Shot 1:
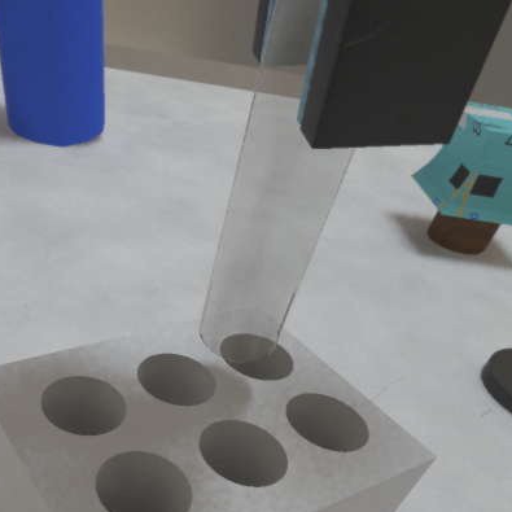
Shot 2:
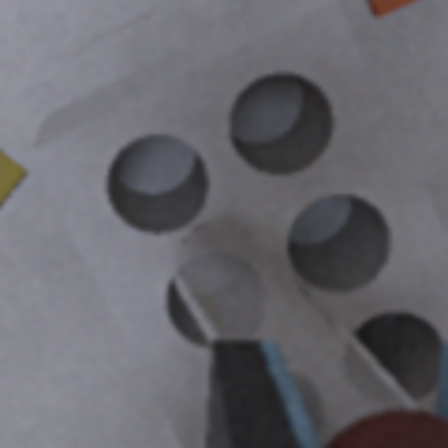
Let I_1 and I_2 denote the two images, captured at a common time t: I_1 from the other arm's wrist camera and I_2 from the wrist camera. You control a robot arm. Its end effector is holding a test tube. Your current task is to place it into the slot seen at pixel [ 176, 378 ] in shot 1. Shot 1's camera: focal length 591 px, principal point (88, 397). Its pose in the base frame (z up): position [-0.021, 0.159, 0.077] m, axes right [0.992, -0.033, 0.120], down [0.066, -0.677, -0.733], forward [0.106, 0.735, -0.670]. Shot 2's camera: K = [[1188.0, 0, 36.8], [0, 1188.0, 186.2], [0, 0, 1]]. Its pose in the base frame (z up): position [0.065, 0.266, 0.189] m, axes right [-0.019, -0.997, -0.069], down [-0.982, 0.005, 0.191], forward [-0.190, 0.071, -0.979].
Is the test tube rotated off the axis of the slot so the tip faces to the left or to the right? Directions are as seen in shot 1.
right
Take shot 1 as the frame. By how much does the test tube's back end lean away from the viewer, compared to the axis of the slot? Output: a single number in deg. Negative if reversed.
-12
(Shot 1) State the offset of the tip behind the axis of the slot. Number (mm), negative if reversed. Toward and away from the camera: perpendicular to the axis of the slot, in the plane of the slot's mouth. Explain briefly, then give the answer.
Shot 1: tip at (236, 335), slot at (176, 378)
Shot 2: tip at (220, 263), slot at (216, 301)
Let g be the gap along the axis, d the offset away from shot 1's camera, and s the offset to the right in shot 1
s ≈ 8.6 mm
In shot 1 it looks 11.2 mm out along the axis: 0.78 g + 0.62 d - 0.03 s = 11.2
In shot 2 it looks 2.1 mm across the axis (right is positive): -0.8 d + 0.59 s = 2.1
Solving: g = 11.7 mm, d = 3.7 mm
Answer: +3.7
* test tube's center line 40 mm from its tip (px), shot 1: (298, 141)
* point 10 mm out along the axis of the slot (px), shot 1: (188, 339)
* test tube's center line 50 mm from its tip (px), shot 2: (339, 420)
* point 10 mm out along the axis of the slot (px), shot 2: (221, 319)
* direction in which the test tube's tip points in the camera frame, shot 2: [-0.12, -0.29, 0.95]
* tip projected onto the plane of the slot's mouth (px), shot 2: (214, 245)
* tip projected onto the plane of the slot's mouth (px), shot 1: (220, 380)
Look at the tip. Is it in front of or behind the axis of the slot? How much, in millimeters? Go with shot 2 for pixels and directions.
in front, 9.2 mm
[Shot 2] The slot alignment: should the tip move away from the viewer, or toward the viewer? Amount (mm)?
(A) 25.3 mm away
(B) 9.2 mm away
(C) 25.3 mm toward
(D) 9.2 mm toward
B
